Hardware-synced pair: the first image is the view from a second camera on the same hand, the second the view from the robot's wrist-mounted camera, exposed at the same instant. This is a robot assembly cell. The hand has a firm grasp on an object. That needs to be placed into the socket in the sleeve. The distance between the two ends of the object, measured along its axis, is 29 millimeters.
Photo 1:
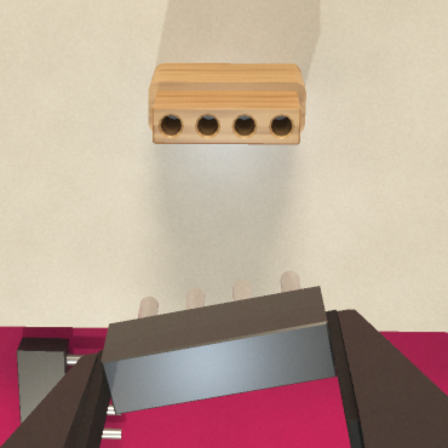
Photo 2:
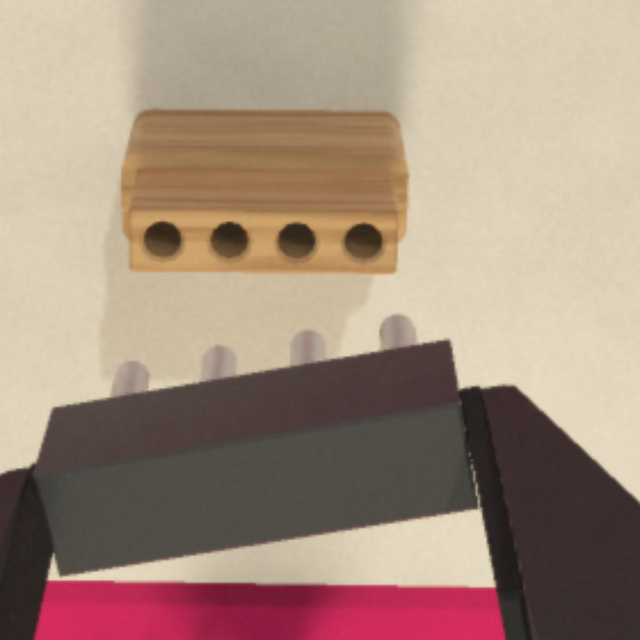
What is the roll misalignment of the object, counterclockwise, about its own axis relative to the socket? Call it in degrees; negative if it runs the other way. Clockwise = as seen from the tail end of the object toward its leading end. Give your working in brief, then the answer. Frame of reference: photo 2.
Across its leading end, its midline runs from (117, 379) to (413, 328)
Matched to the socket, that would run from (113, 351) to (415, 356)
So it's rolled about 12° counterclockwise
So: 12
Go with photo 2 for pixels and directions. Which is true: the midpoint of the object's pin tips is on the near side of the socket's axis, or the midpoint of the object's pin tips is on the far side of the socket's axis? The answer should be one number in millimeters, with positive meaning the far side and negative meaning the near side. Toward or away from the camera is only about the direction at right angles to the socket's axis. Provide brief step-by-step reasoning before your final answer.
Photo 2: leading end at (263, 354), socket at (262, 241)
Photo 1: leading end at (219, 292), socket at (226, 126)
Let g be the gap along the axis, d the offset away from photo 2's camera, and s the offset to the right in photo 2
s ≈ 0.4 mm
In photo 2 it looks 10.0 mm out along the axis: 0.32 g + 0.95 d = 10.0
In photo 1 it looks 27.4 mm out along the axis: 0.25 g - 0.97 d = 27.4
Solving: g = 65.2 mm, d = -11.4 mm
So: -11.4
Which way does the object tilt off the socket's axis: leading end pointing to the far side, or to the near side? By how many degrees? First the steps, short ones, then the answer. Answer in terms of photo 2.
If it were straight, the object would be seen about 22° from end-on
It's seen about 22° from end-on
Its tail end leans 22 - 22 = 0°
So: 0 degrees
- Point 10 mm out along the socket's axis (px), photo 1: (225, 138)
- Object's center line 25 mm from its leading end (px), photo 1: (219, 357)
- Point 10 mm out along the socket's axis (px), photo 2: (262, 269)
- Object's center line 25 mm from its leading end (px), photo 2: (256, 471)
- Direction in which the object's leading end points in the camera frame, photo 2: [0.06, -0.38, 0.92]
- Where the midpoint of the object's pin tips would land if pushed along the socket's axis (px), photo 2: (269, 149)
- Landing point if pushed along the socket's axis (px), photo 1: (222, 177)
